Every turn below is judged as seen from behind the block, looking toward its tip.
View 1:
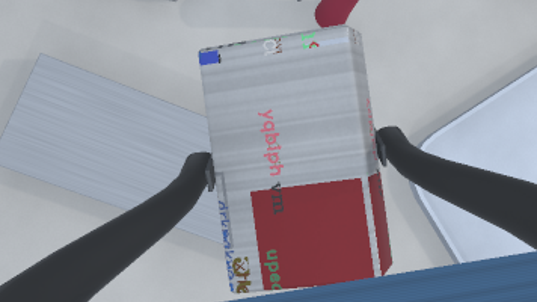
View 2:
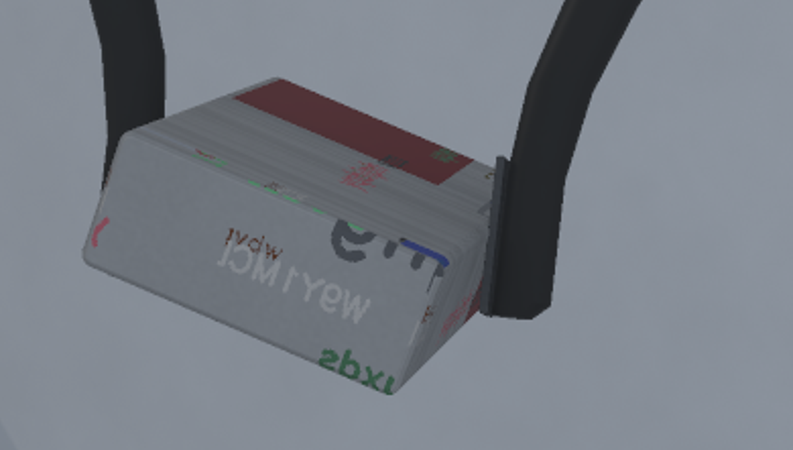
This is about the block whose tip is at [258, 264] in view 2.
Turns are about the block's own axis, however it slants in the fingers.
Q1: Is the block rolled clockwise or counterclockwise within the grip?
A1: Counterclockwise
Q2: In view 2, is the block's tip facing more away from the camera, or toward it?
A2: Toward
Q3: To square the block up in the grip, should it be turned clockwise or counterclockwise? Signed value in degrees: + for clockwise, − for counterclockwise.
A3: 18
